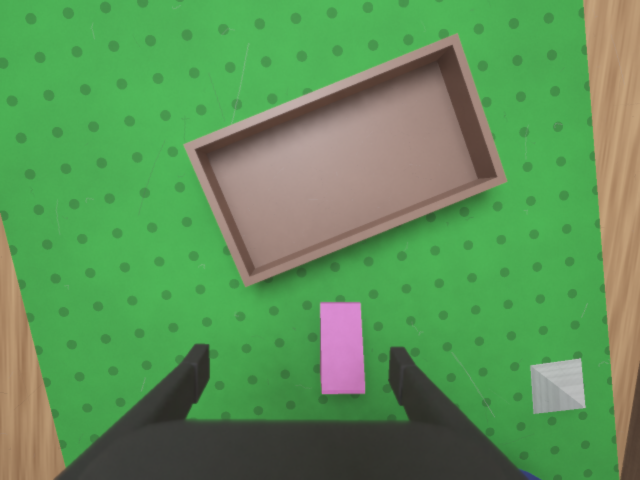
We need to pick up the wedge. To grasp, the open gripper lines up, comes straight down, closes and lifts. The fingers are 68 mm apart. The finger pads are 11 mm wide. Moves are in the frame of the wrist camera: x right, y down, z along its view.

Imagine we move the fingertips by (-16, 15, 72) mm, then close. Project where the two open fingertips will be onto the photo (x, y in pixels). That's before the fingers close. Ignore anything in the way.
(217, 348) and (338, 350)

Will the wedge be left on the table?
Yes.

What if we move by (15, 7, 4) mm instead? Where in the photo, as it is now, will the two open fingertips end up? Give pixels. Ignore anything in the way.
(250, 376) and (424, 378)

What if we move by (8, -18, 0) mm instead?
(230, 314) and (408, 317)
